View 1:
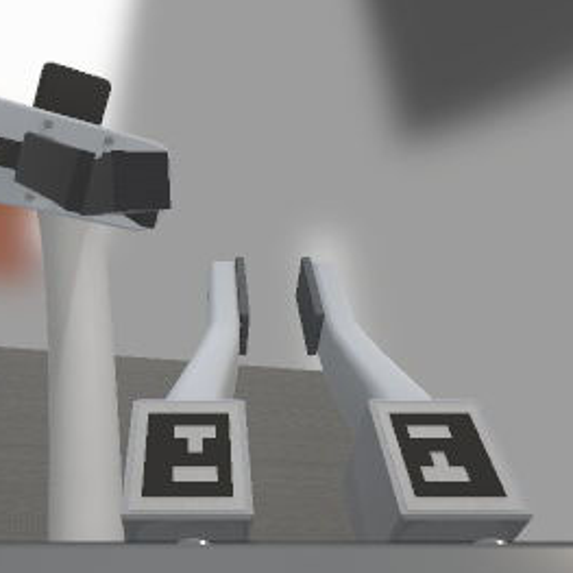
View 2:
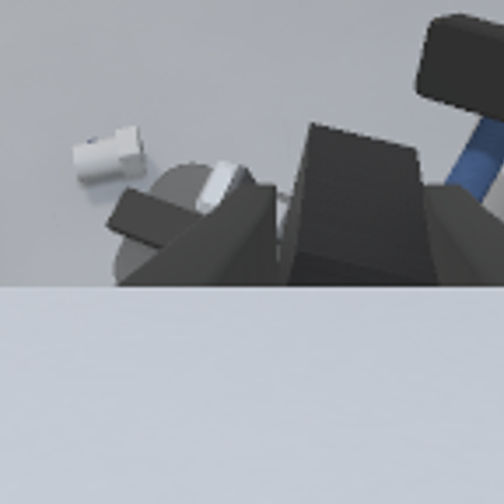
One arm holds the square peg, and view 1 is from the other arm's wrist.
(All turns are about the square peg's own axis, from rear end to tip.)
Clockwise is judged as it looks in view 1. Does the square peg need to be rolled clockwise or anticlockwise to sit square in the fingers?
clockwise
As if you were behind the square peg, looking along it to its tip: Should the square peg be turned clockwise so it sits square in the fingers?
no
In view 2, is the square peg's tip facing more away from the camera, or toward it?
away
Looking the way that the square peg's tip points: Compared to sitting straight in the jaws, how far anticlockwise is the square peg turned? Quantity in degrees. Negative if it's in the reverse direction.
-14
